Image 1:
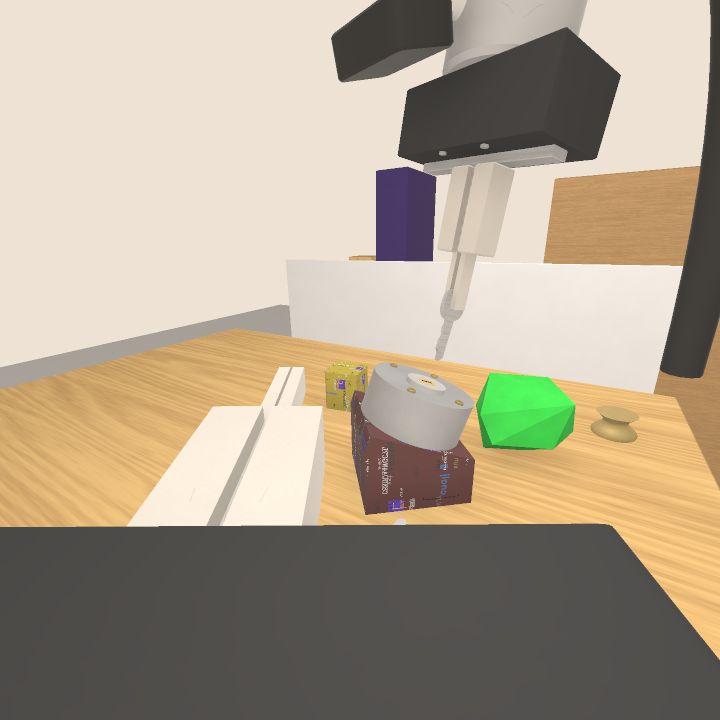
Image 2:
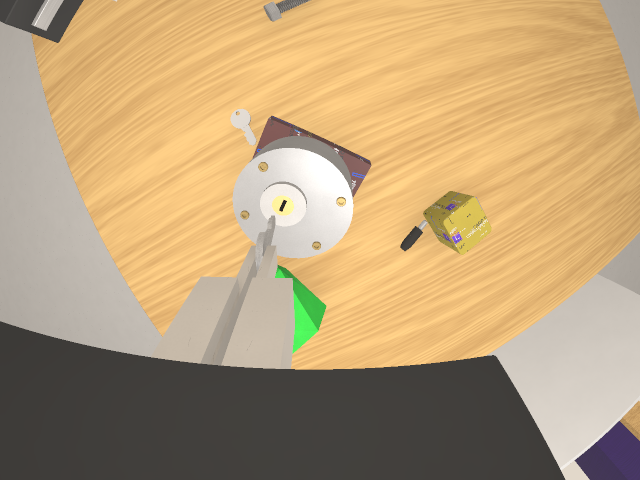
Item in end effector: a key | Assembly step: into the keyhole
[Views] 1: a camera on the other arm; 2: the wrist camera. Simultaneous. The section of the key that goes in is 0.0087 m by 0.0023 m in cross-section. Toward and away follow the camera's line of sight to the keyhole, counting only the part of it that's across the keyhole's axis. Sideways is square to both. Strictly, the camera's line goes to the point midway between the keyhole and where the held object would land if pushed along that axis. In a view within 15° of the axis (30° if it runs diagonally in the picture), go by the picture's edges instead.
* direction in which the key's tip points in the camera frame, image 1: [-0.24, 0.95, 0.20]
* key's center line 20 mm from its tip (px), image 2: (269,233)
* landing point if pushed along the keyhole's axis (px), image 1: (427,382)
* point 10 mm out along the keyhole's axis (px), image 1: (431,369)

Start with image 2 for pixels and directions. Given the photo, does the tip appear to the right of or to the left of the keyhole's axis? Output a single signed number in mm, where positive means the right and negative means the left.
-2.7

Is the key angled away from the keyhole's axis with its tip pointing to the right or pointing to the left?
left

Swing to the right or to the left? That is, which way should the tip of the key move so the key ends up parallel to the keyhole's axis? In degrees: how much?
4.2° right
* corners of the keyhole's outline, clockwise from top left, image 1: (421,379), (431,382), (432,383), (422,380)

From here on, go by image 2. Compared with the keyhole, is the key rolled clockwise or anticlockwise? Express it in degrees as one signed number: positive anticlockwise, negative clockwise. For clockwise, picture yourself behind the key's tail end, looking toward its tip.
25.2

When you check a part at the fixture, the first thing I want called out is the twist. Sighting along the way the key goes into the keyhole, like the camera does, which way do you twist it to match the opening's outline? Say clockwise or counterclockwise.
clockwise
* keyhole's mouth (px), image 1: (426,381)
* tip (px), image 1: (436,360)
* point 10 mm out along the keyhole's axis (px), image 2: (280,212)
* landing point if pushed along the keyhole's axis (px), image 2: (279,203)

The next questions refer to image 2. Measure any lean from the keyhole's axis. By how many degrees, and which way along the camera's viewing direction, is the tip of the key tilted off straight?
3.1° away from the camera

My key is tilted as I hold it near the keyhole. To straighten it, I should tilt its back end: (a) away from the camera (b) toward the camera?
a
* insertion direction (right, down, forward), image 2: [0.07, -0.53, 0.85]
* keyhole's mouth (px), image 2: (282,205)
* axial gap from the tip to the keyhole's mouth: 19.0 mm
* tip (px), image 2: (273,217)

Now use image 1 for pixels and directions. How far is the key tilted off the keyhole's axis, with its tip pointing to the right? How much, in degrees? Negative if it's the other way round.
4.6

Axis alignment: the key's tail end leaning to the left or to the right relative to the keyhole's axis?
left
